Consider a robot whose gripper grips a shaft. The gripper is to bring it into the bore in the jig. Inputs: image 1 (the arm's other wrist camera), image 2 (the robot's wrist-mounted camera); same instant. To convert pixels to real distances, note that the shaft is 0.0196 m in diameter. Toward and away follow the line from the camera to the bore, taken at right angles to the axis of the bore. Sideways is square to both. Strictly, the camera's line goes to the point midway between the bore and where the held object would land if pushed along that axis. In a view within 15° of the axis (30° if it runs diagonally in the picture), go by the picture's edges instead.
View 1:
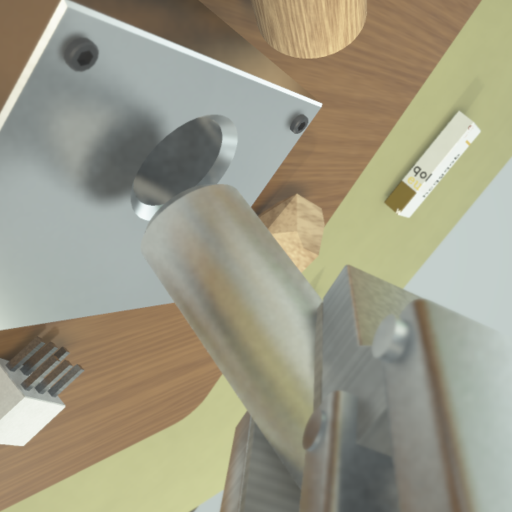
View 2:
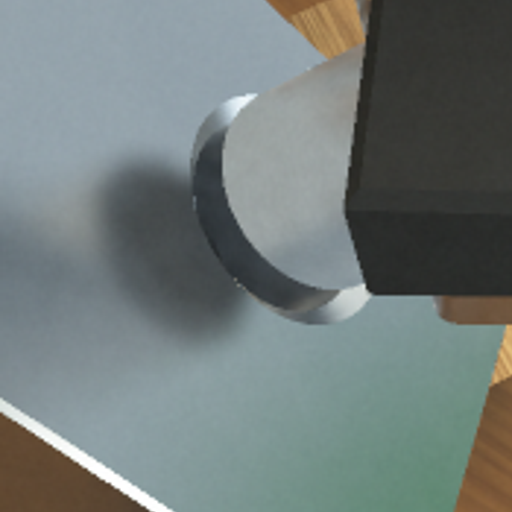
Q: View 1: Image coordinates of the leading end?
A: (186, 216)

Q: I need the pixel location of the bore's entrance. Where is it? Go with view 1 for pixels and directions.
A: (186, 169)

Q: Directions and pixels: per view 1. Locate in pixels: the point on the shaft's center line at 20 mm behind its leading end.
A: (250, 304)

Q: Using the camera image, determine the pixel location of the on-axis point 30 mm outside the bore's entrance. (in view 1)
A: (301, 280)

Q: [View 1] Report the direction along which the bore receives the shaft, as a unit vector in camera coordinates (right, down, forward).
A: [-0.70, -0.65, 0.30]

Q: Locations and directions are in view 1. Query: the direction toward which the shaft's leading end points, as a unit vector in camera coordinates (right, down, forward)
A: [-0.59, -0.74, 0.33]

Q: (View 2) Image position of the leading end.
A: (303, 194)

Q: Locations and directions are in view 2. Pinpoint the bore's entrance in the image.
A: (291, 209)

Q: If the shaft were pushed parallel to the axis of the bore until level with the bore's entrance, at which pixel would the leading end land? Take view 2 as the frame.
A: (247, 219)

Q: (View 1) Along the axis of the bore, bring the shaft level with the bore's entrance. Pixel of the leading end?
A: (159, 189)

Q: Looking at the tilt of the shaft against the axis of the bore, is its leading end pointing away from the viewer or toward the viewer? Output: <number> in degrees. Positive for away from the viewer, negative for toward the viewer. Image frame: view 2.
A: 8

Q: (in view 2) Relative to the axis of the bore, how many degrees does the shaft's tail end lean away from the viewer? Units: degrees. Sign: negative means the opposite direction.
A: -8

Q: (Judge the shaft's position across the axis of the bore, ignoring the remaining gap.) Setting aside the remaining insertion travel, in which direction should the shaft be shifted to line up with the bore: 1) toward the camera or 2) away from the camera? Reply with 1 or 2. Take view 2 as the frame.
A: 2

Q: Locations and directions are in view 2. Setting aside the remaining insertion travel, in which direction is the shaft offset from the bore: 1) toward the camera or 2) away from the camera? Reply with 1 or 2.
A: 1

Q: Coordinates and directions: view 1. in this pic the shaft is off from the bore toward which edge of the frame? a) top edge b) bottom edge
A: b
